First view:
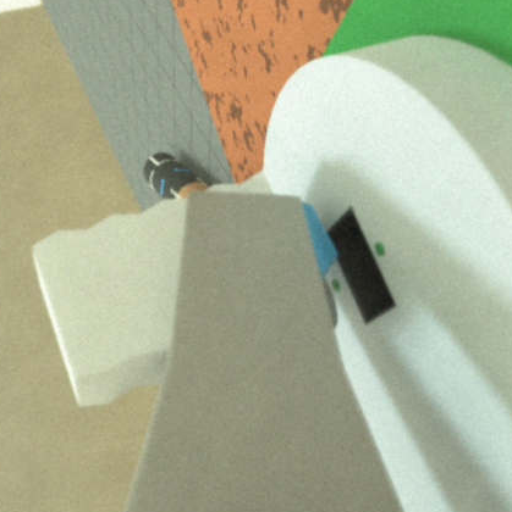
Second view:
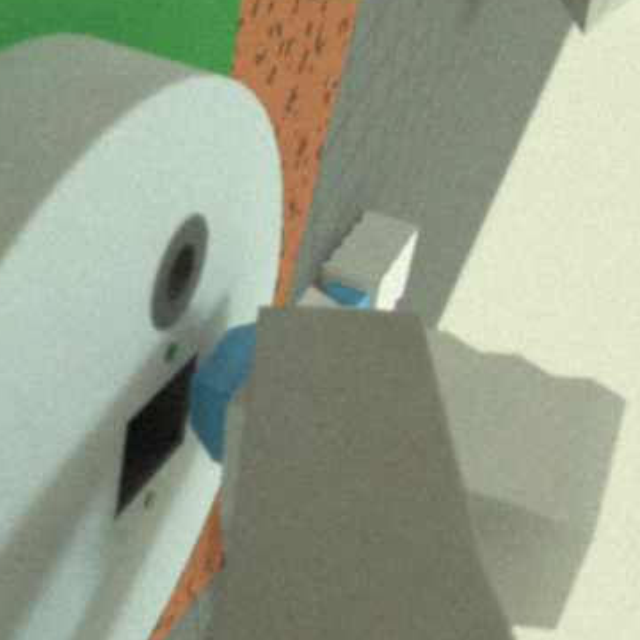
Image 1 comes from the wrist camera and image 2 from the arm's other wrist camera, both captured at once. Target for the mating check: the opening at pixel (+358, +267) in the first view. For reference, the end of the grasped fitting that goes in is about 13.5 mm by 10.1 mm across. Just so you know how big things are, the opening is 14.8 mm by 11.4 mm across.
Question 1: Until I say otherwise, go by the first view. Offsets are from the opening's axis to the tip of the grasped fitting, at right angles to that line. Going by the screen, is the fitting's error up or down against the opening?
The error is up on the screen.
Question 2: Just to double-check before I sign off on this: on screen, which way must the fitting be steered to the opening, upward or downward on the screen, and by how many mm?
Downward, 5.9 mm
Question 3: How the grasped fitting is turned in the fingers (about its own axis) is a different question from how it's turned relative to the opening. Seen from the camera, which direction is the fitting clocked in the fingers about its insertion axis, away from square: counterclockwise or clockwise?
clockwise
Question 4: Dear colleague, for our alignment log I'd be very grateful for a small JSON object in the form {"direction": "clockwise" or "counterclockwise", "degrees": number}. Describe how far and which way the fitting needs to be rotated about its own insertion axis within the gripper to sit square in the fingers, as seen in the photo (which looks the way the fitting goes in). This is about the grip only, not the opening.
{"direction": "counterclockwise", "degrees": 11}
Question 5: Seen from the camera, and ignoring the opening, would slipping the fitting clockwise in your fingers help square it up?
No
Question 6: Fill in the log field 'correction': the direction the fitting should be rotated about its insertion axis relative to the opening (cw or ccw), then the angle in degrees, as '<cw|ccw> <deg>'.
cw 9
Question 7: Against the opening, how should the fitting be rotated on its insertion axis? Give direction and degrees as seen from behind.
Clockwise 9°
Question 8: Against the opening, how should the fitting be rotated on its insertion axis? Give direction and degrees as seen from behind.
Clockwise 9°
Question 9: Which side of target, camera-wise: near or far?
Far.
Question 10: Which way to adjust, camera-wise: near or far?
Near.
